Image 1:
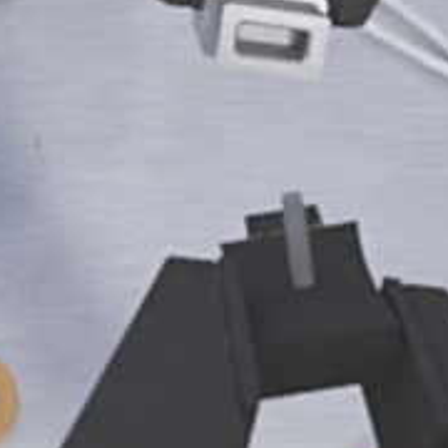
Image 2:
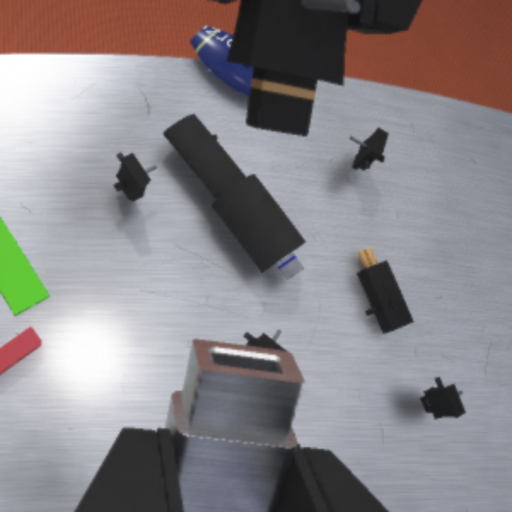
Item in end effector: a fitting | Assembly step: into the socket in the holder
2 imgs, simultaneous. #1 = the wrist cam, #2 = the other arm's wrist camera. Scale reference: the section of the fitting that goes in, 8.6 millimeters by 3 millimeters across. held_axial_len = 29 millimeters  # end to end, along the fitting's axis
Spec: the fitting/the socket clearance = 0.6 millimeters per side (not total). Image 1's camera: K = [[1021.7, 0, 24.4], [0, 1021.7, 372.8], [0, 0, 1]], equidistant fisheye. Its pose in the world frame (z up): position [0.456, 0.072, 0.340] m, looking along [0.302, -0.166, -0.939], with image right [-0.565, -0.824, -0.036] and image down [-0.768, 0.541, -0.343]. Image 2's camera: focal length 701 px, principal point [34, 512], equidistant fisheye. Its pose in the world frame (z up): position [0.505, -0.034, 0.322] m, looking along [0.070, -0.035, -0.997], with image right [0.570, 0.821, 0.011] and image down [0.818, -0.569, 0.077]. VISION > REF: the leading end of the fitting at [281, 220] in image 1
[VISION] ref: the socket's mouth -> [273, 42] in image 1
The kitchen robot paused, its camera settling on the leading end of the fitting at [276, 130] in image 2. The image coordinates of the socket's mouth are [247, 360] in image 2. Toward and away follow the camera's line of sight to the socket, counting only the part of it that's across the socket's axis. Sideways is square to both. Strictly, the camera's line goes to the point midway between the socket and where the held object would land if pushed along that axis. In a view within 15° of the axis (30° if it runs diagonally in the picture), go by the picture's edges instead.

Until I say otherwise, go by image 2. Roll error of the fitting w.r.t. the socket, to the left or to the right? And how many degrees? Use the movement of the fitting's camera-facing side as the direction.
18° right
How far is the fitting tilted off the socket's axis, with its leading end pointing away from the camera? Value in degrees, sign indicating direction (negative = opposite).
-2
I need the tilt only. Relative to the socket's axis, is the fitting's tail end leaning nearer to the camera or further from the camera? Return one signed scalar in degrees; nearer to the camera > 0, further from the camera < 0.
-2
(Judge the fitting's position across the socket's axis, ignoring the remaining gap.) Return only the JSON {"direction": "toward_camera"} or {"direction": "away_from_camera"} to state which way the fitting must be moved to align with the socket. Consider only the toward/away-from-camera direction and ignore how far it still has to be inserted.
{"direction": "toward_camera"}
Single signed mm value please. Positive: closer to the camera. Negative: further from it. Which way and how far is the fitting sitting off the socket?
-13.2
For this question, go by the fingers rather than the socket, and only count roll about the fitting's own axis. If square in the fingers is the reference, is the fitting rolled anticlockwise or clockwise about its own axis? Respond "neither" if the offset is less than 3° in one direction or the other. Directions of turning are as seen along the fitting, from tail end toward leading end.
anticlockwise
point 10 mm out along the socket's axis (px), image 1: [285, 63]
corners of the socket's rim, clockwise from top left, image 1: [240, 23], [310, 33], [305, 62], [235, 52]
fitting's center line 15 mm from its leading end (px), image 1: [301, 287]
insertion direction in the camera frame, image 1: [0.07, -0.55, 0.83]
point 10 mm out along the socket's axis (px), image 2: [263, 292]
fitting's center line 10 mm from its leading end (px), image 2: [287, 61]
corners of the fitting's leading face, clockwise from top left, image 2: [246, 125], [295, 133], [306, 137], [256, 128]
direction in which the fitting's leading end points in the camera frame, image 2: [-0.06, 0.78, 0.62]
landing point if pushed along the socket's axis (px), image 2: [239, 319]
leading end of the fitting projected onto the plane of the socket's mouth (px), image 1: [250, 132]
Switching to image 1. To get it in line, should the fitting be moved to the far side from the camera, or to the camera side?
To the camera side, 10.7 mm.
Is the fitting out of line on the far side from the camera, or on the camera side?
On the far side from the camera, 10.7 mm.
